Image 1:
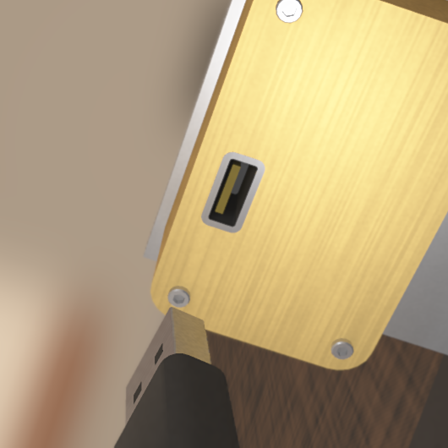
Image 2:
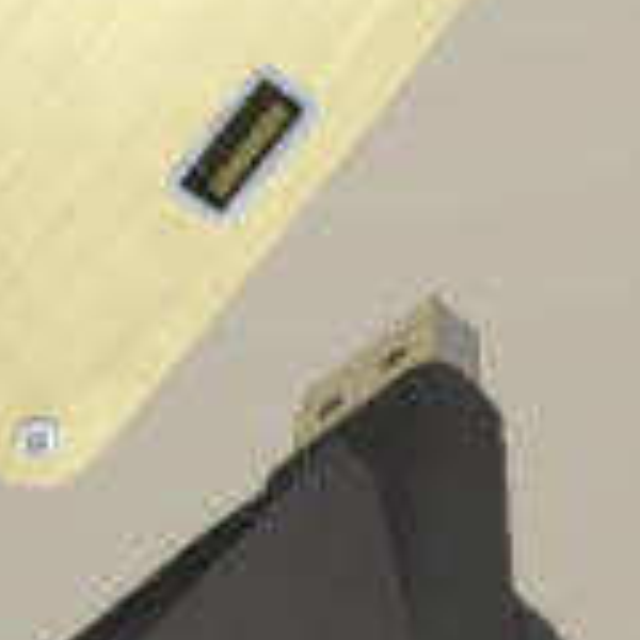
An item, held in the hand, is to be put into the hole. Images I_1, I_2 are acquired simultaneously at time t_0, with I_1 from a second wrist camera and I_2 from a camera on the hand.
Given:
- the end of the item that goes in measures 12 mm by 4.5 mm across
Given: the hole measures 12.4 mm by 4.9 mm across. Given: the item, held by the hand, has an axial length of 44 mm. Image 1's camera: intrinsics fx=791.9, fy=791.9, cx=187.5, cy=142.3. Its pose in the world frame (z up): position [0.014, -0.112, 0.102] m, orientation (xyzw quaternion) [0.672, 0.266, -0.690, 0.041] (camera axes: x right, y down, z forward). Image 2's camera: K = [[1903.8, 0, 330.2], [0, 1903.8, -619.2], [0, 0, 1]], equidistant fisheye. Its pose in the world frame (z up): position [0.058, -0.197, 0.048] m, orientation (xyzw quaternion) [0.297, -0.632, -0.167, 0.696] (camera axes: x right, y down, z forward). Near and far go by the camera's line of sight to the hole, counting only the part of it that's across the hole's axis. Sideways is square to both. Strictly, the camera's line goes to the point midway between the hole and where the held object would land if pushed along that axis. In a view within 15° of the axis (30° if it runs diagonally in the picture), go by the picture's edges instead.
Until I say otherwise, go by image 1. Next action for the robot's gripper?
Tilt the item's back end 8° left and 10° away from the camera, pivoting on its tip. Turn it 9° counterclockwise, as seen from its back end. Move the item 6 mm right and 1 mm away from the camera. Then push it straight in.
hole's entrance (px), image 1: (232, 193)
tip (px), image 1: (164, 354)
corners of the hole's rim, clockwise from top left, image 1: (230, 157), (258, 166), (234, 227), (207, 218)
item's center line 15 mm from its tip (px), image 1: (169, 433)
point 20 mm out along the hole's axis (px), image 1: (226, 257)
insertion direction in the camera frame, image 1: [0.09, -0.41, 0.91]
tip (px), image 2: (389, 367)
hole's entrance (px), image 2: (241, 146)
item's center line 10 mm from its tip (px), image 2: (384, 437)
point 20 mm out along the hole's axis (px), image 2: (268, 210)
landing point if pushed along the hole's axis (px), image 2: (299, 187)
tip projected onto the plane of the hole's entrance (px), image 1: (196, 181)
